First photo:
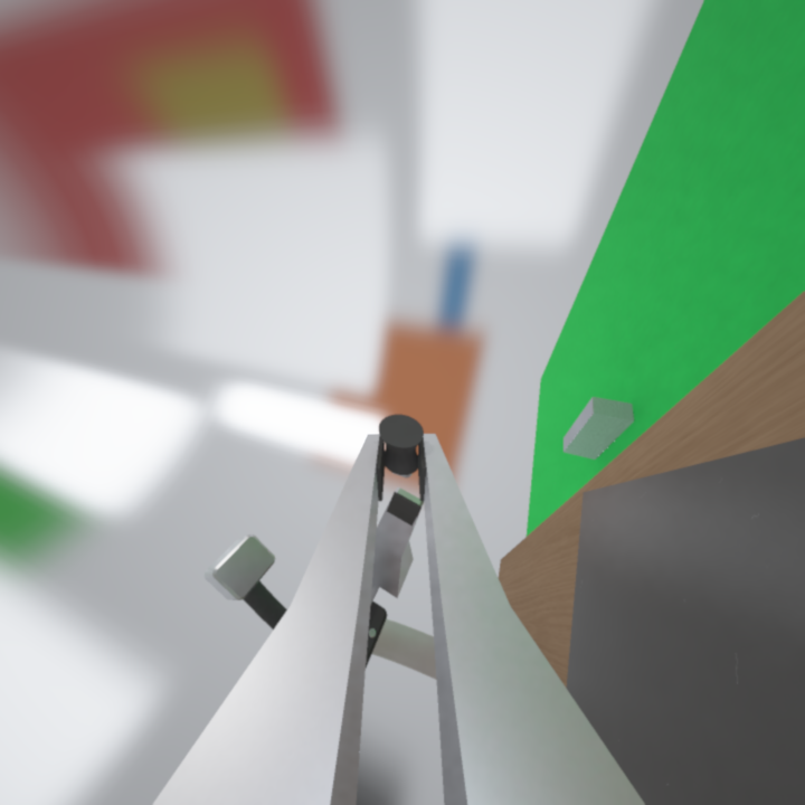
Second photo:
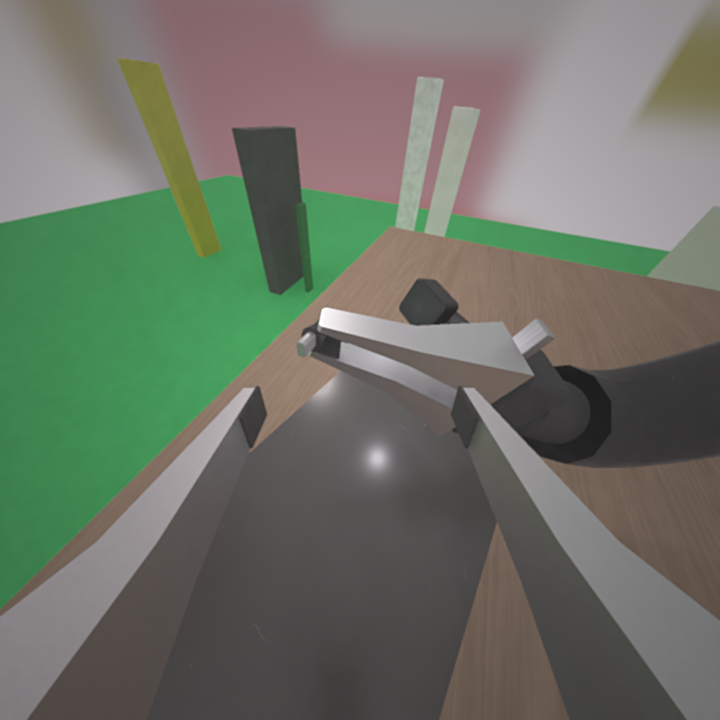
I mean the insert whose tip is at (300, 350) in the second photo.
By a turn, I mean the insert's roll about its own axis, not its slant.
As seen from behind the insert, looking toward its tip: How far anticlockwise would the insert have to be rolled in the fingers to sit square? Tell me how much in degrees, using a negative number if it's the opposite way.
20
